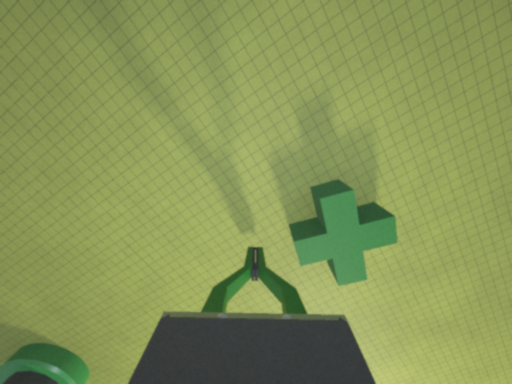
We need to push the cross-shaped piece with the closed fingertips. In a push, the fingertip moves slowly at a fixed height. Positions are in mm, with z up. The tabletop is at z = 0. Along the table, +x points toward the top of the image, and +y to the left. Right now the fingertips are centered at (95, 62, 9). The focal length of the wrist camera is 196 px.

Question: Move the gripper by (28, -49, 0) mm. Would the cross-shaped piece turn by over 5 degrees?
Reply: Yes.

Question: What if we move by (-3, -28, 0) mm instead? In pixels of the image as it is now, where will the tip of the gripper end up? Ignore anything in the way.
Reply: (286, 254)

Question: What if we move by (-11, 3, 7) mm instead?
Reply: (251, 267)

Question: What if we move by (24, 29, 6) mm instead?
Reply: (220, 231)
